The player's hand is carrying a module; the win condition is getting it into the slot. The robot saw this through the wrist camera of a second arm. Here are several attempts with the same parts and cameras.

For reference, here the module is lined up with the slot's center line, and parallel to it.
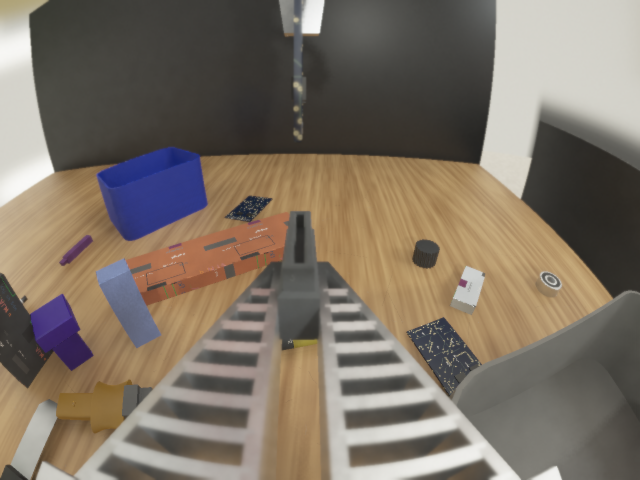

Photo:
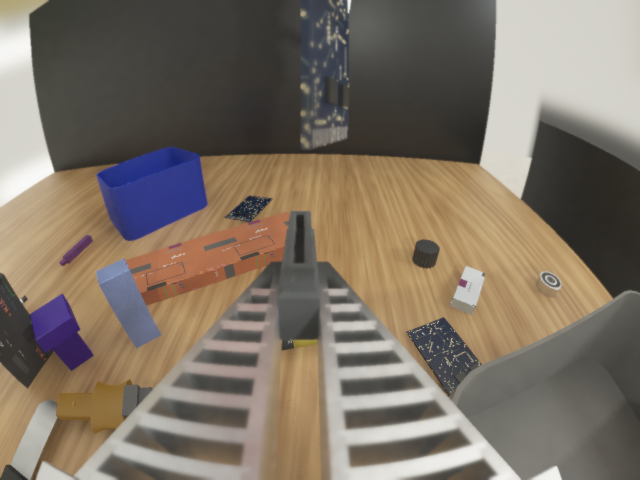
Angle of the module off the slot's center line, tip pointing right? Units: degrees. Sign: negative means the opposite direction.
0

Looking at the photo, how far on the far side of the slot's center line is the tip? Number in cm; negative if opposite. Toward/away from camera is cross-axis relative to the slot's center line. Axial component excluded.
-0.80

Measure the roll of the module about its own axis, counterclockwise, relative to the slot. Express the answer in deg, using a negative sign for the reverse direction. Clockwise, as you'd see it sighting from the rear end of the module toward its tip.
-20

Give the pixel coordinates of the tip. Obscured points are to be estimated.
(329, 143)

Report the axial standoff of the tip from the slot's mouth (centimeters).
2.80 cm

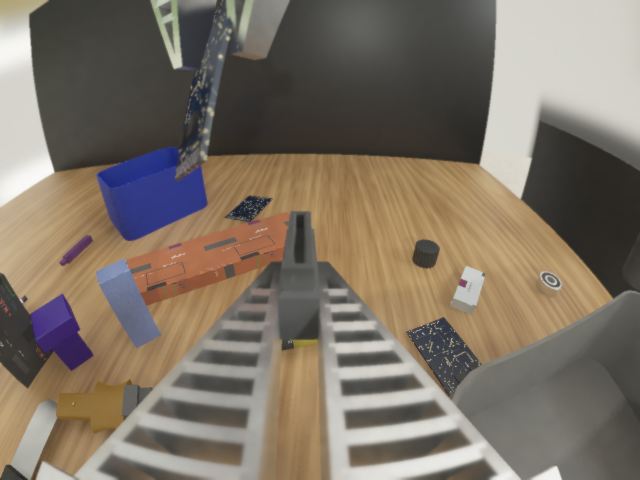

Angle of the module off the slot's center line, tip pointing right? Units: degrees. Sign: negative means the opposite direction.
-9

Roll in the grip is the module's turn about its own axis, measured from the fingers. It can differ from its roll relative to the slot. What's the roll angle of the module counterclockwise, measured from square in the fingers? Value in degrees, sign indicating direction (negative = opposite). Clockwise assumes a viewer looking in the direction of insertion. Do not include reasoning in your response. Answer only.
-33

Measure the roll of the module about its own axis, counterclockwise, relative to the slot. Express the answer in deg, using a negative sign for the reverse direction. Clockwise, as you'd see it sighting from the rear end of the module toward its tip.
+33

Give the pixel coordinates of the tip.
(186, 173)

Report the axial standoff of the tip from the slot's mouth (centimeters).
2.05 cm

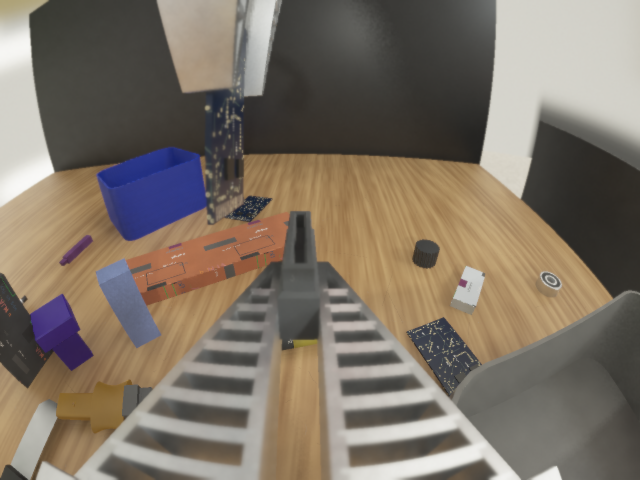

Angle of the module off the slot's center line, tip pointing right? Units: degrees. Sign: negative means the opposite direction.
-2

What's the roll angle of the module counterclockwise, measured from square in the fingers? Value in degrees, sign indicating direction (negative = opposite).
0

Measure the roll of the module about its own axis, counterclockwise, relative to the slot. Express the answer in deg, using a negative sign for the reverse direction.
0

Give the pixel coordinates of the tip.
(229, 212)

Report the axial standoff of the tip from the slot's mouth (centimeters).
0.73 cm

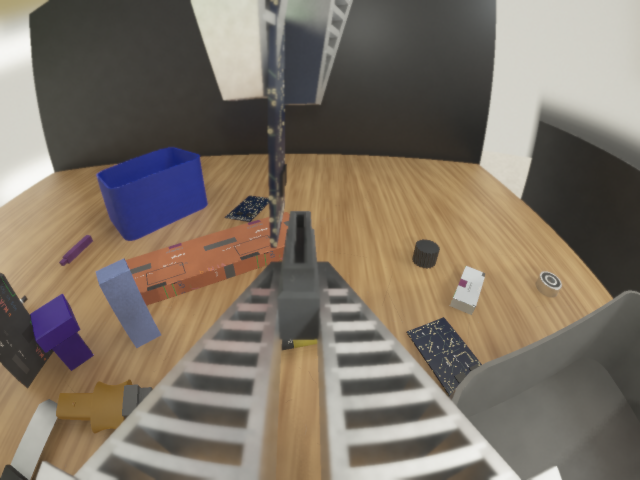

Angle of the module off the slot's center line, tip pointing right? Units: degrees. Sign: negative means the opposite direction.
-1

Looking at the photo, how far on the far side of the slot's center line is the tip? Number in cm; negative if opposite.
-0.01

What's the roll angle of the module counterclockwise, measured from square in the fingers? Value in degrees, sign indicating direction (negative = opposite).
+27

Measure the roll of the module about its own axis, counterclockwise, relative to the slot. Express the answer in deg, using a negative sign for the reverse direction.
0

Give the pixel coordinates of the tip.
(279, 223)

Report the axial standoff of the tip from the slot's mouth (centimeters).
0.33 cm

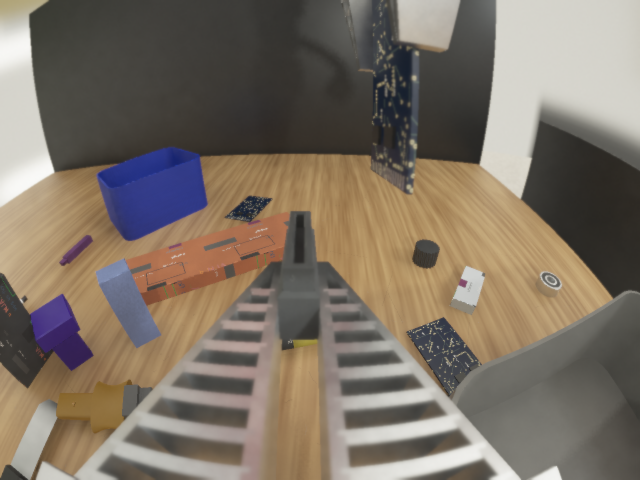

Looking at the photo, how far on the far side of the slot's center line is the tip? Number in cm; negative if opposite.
+0.42

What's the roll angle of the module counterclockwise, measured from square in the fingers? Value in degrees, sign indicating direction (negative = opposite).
0

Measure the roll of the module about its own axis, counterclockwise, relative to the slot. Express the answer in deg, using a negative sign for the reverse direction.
+1

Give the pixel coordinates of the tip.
(387, 179)

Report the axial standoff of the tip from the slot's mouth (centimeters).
1.69 cm

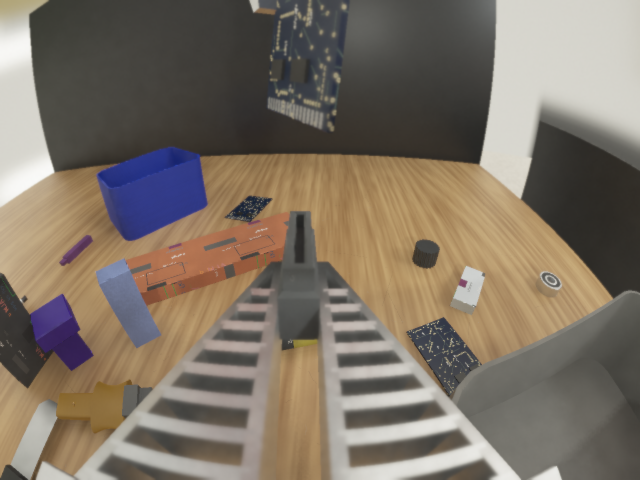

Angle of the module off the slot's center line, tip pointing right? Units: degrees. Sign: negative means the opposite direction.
-5

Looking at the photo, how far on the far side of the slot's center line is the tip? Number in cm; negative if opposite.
-0.31

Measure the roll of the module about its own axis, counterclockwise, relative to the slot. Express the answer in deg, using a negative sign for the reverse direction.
+28

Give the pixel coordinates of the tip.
(293, 118)

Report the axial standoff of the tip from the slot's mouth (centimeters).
3.44 cm

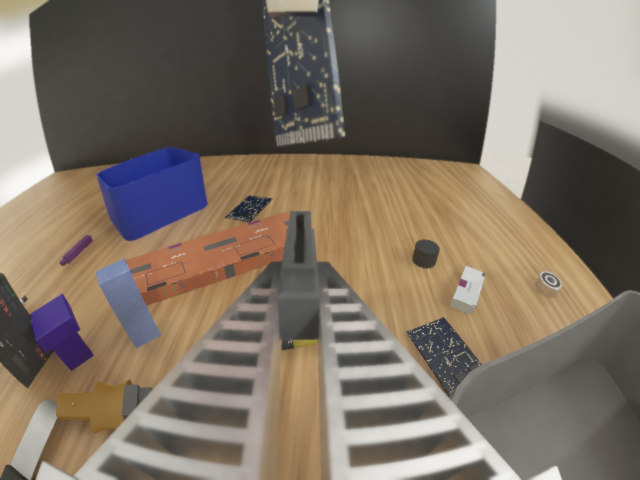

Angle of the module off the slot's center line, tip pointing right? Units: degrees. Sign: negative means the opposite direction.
+6

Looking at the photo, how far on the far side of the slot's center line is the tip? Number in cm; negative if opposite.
+0.27

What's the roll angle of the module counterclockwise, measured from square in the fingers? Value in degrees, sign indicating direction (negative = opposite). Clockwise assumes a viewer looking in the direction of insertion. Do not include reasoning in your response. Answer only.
+30

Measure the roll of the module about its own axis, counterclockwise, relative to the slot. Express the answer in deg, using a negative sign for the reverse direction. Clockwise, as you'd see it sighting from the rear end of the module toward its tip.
+30

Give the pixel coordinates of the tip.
(304, 143)

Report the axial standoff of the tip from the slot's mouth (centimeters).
2.70 cm
